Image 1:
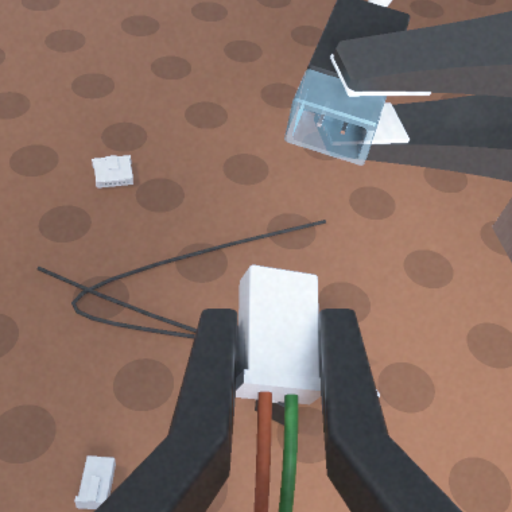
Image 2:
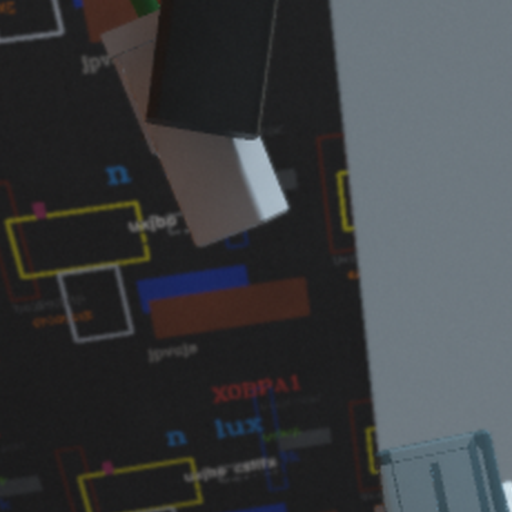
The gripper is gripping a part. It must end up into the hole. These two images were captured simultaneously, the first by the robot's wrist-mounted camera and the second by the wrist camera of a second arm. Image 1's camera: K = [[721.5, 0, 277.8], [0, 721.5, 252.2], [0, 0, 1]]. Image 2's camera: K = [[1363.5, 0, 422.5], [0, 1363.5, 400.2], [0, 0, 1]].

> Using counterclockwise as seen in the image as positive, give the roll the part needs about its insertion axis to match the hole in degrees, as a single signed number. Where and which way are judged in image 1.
11.7

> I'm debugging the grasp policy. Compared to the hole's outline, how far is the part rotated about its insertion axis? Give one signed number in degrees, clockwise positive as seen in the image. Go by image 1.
11.7°

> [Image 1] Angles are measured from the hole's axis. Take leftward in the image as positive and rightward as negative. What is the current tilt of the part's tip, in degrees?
18.0°

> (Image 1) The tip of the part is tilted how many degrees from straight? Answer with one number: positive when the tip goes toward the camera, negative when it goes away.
+9.7°

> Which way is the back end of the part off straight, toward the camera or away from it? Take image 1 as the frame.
Away from the camera, by 9.7°.

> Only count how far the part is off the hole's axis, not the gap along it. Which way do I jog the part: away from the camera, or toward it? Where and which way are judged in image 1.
toward

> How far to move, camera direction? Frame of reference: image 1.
12.3 mm toward the camera.

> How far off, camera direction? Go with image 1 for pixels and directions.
12.3 mm too far from the camera.

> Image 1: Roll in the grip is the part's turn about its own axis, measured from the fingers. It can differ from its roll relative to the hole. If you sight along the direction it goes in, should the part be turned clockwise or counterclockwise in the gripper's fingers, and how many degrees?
Counterclockwise, 19.4 degrees

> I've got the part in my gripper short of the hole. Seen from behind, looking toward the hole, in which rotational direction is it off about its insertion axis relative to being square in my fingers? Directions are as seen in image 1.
Clockwise

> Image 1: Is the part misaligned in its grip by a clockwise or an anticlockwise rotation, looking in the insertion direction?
Clockwise
